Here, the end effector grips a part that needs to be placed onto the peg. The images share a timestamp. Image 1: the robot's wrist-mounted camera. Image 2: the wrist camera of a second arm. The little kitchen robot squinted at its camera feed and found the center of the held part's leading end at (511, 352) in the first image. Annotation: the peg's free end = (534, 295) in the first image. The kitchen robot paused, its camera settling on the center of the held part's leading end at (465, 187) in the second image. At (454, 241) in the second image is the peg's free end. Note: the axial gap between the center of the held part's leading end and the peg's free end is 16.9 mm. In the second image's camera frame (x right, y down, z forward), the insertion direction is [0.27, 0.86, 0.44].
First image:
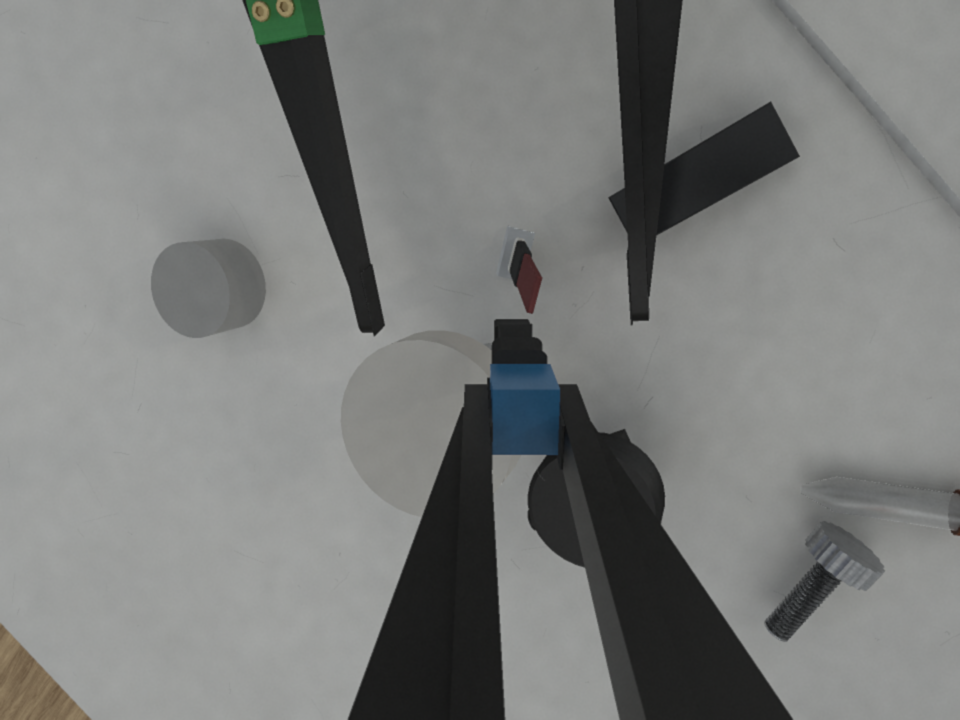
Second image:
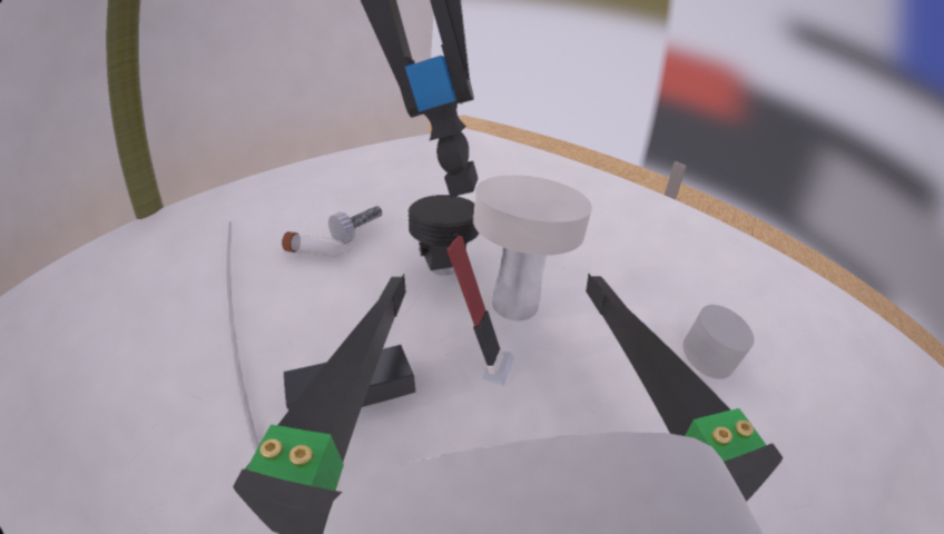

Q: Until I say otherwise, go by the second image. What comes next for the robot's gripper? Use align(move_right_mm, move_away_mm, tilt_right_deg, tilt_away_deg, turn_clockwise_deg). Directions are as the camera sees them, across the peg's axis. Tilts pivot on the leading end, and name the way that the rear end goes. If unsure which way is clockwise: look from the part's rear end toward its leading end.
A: align(-10.4, -9.4, 0, 2, 13)

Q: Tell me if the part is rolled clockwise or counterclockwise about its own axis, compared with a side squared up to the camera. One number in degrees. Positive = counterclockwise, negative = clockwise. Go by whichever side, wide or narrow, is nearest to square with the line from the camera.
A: -12.3

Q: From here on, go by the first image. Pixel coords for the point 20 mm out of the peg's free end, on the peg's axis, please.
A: (542, 312)

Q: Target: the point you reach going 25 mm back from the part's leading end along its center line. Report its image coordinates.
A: (517, 381)

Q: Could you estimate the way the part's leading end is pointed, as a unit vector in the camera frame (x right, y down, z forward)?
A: [-0.01, -0.28, 0.96]

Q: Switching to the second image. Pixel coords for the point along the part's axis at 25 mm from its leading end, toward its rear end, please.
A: (447, 127)

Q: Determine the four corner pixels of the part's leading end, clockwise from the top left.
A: (457, 183), (478, 178), (474, 192), (449, 198)

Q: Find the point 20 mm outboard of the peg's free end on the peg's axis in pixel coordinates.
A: (438, 193)

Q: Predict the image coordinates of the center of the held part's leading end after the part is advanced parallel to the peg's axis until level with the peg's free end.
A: (476, 225)

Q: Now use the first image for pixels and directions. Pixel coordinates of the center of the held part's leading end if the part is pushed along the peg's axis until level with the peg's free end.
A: (507, 334)
